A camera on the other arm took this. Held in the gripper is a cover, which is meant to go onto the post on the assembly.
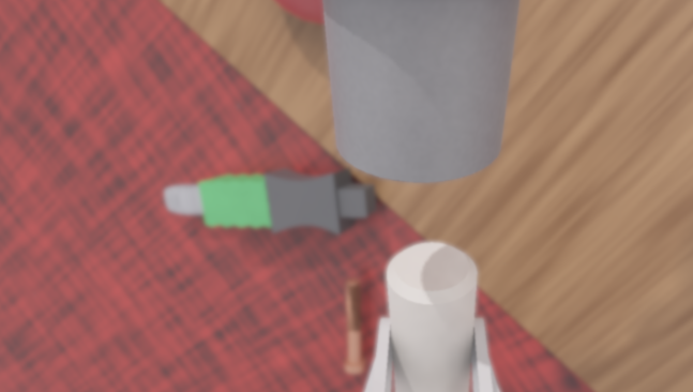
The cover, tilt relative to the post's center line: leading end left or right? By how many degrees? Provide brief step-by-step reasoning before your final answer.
Leading end at [419, 140]
10 mm back along its center line: [420, 63]
If it were straight, that would be at [417, 63]
The difference has a component of 2.8 px right
At about 8.56 px/mm, that's 2.8 / 8.56 = 0.3 mm
Its rear end leans asin(0.3 / 10) = 2° that way, so its leading end points left
So: Left, 2 degrees
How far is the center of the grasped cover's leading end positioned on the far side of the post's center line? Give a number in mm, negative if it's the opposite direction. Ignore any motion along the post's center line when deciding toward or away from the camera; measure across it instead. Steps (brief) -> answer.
Leading end at [419, 140], post at [431, 265]
Gap along the axis ≈ 28.4 mm
Pushed straight on, it lands at [421, 298]
Its miss has a component of 32.8 px toward the camera
Scale that way ≈ 4.01 px/mm
Offset = 32.8 / 4.01 = 8.2 mm
So: -8.2
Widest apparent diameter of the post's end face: 74 px
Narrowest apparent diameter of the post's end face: 48 px
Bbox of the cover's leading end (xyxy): [336, 106, 500, 184]
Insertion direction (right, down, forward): [0.00, 0.78, 0.62]
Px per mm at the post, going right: 5.7
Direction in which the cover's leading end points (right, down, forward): [-0.03, 0.78, 0.62]
